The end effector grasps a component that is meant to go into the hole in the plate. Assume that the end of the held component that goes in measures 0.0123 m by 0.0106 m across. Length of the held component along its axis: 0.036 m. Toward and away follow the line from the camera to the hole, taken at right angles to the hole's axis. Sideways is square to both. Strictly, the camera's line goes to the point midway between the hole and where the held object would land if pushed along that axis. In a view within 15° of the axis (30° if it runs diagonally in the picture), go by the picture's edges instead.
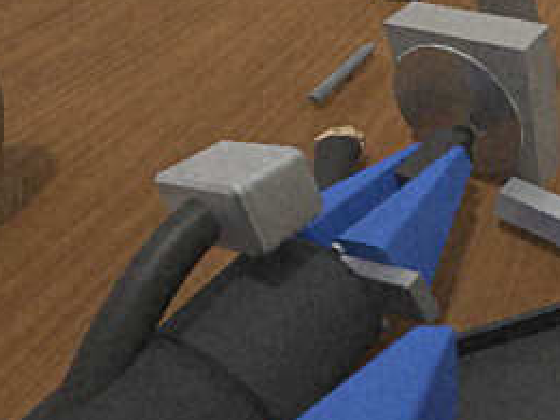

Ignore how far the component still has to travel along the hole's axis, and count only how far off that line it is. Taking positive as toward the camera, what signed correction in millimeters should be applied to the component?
+2.7 mm
